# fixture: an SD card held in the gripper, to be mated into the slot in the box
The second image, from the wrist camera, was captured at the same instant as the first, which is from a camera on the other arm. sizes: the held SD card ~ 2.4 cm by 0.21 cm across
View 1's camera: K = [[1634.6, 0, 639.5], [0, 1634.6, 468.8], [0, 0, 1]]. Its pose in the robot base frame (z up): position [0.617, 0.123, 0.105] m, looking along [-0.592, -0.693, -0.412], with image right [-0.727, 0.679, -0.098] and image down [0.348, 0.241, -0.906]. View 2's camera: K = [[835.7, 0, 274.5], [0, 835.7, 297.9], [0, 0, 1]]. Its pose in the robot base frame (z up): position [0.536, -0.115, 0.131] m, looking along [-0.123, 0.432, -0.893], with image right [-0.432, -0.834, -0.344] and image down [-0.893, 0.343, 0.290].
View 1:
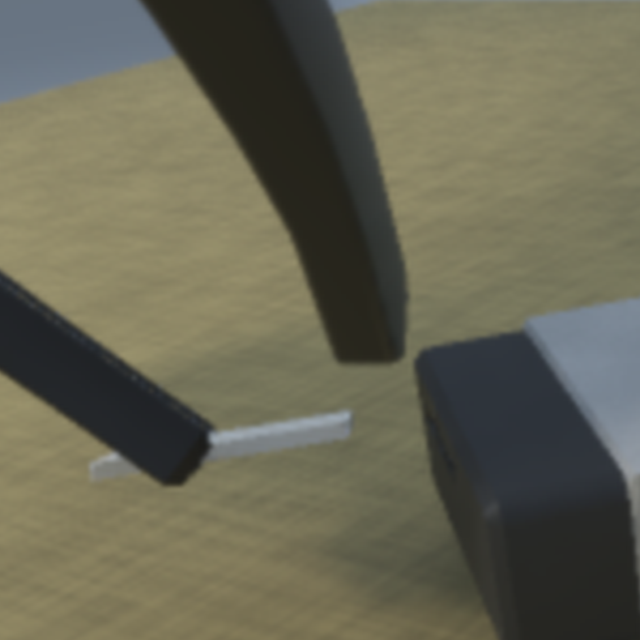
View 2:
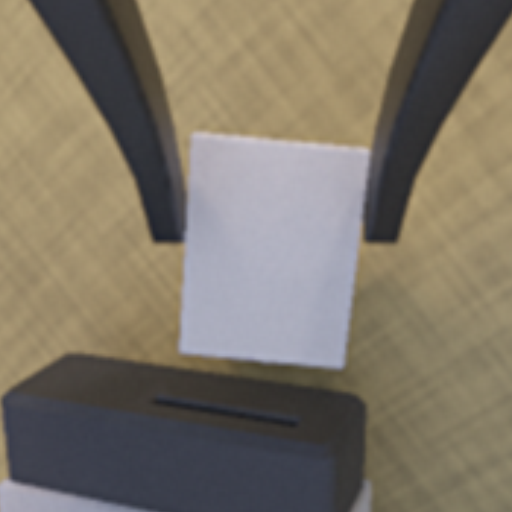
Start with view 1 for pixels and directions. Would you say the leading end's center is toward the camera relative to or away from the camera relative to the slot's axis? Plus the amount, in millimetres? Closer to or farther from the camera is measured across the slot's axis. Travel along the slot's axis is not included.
6.0 mm away

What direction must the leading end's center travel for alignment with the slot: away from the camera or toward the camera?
toward

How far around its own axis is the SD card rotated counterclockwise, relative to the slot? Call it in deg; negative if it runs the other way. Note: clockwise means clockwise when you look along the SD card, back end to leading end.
+18

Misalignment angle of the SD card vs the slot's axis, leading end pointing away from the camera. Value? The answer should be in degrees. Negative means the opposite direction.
-5

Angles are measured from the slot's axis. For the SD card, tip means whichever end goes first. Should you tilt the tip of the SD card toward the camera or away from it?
away

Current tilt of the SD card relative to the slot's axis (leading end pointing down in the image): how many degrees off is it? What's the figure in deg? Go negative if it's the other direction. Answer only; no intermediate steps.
+2

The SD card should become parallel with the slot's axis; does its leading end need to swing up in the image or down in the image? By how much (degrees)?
2 deg up

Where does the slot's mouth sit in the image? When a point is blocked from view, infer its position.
(439, 442)

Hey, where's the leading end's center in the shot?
(350, 423)

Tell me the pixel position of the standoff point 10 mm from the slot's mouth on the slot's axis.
(364, 457)

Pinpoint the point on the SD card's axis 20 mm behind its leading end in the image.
(199, 448)

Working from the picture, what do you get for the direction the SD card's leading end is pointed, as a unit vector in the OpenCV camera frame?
[0.98, -0.17, 0.12]

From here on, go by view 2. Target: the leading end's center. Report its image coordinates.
(261, 358)

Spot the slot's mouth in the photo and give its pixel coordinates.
(223, 410)

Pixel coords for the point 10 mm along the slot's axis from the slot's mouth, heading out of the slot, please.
(221, 350)

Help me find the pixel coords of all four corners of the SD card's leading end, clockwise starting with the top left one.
(181, 347), (342, 363), (342, 368), (179, 353)

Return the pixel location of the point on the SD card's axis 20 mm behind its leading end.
(273, 227)

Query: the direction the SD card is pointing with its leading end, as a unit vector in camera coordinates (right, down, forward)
[-0.09, 0.94, 0.33]

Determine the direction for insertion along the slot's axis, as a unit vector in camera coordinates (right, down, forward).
[0.00, 0.95, 0.31]

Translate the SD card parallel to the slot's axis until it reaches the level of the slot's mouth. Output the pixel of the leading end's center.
(261, 423)

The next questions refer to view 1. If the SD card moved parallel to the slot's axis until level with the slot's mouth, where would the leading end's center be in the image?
(428, 408)

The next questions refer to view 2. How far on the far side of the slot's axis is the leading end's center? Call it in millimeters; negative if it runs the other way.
-4.9
